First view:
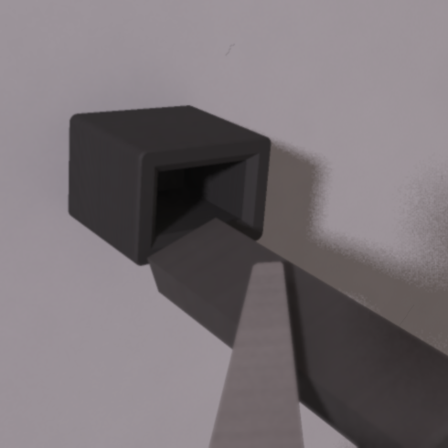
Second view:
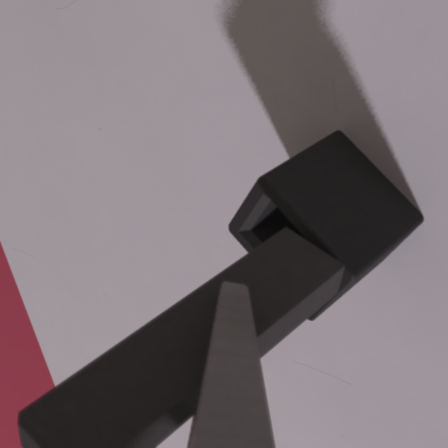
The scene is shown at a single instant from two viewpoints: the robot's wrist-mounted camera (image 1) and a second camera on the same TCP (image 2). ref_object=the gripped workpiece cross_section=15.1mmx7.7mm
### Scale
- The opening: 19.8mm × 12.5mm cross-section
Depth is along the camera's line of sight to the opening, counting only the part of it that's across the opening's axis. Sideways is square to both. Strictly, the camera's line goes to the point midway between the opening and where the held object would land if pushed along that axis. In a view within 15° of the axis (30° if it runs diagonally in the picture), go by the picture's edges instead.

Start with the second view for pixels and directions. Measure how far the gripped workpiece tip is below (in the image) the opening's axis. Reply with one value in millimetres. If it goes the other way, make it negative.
4.6
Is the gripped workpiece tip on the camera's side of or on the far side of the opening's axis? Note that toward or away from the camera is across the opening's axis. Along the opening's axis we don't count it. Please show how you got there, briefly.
The second view: tip at (314, 257), opening at (285, 251)
The first view: tip at (184, 252), opening at (207, 199)
Let g be the gap along the axis, d the offset away from the second view's camera, and s the offset downward in the second view
s ≈ 4.6 mm
In the second view it looks -4.0 mm out along the axis: 0.78 g + 0.62 d - 0.01 s = -4.0
In the first view it looks 10.4 mm across the axis (down is positive): -0.92 d + 0.39 s = 10.4
Solving: g = 2.4 mm, d = -9.4 mm
=> camera's side
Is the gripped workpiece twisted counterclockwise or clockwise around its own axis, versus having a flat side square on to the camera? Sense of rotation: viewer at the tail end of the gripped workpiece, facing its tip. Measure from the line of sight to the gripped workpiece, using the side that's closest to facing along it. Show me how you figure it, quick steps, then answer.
Across its tip, its midline runs from (289, 241) to (340, 275)
Square to the camera, that would run from (294, 231) to (334, 283)
So it's rolled about 28° counterclockwise
=> counterclockwise
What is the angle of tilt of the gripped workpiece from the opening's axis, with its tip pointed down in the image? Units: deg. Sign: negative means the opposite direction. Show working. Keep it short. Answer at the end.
Tip at (314, 257)
50 mm back along its center line: (124, 403)
If it were straight, that would be at (123, 404)
The difference has a component of 0.3 px up in the image
At about 6.33 px/mm, that's 0.3 / 6.33 = 0.0 mm
Its tail end leans asin(0.0 / 50) = 0° that way
=> 0
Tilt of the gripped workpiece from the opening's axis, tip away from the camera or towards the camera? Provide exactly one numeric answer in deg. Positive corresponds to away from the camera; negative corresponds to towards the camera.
1
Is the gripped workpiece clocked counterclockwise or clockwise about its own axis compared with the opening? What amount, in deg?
20° counterclockwise
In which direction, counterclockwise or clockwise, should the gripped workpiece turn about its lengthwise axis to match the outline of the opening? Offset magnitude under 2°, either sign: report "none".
clockwise
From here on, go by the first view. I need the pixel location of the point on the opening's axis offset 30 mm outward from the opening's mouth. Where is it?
(311, 257)
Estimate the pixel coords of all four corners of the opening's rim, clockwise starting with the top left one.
(162, 174), (251, 162), (246, 222), (159, 239)
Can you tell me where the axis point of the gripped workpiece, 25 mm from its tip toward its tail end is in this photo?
(268, 309)
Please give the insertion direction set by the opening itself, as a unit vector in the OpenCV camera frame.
[-0.65, -0.28, 0.71]
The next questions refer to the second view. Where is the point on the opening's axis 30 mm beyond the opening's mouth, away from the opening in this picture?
(185, 324)
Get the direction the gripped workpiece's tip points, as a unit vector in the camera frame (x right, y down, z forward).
[0.66, -0.41, 0.63]
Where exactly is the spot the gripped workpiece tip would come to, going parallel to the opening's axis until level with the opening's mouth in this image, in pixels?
(321, 252)
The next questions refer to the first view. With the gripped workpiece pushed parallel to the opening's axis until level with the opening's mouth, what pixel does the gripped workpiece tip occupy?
(177, 247)
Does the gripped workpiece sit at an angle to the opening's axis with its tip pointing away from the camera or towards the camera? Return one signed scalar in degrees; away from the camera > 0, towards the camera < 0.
0
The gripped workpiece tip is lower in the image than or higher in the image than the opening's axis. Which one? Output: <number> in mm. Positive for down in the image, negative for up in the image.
10.5
